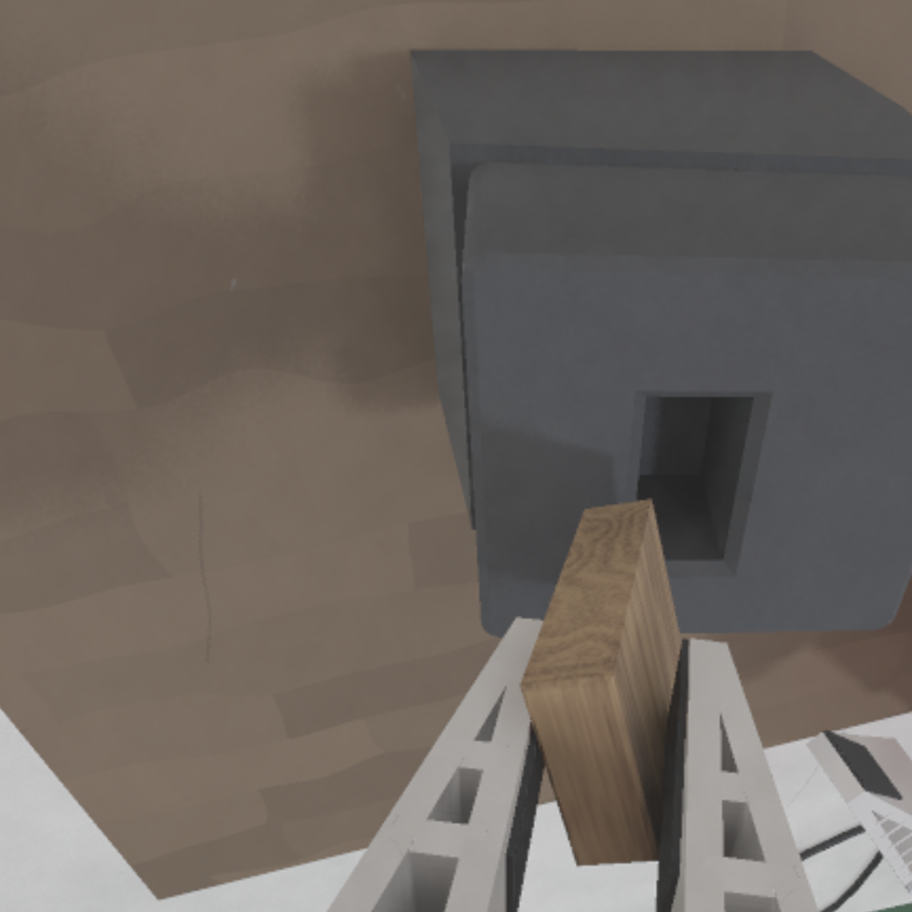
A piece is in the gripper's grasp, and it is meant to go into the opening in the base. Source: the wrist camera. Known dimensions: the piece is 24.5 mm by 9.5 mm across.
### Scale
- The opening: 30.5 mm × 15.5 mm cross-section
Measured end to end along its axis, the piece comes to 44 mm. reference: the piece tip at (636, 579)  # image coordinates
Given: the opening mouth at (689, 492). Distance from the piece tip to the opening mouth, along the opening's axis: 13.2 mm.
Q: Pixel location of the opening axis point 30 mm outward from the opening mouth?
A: (724, 633)
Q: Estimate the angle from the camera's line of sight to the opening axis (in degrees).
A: 38°
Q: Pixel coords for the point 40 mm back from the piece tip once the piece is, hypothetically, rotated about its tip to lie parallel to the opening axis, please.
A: (673, 816)
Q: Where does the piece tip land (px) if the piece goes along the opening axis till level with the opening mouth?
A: (627, 523)
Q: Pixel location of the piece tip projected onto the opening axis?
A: (703, 548)
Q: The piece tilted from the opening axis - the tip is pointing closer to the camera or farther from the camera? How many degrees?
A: farther, 16°
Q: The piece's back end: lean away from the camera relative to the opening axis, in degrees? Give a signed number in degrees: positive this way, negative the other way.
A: -16
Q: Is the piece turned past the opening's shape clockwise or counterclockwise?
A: counterclockwise
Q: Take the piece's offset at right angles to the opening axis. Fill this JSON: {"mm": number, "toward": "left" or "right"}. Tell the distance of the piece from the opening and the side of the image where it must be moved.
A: {"mm": 10.3, "toward": "right"}
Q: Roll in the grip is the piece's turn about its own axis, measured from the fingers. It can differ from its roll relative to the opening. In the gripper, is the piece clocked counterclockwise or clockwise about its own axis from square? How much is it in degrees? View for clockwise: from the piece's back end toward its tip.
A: counterclockwise, 18°
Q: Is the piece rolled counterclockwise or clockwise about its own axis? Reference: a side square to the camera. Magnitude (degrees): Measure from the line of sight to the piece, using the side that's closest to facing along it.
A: counterclockwise, 22°
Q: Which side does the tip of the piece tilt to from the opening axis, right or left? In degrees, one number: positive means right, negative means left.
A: 9
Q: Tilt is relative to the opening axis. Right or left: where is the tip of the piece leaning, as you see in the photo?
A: right
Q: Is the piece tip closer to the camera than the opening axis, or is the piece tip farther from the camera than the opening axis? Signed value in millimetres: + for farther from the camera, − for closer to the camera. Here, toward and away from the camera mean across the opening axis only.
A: 3.3
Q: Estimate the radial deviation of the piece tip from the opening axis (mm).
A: 10.8 mm
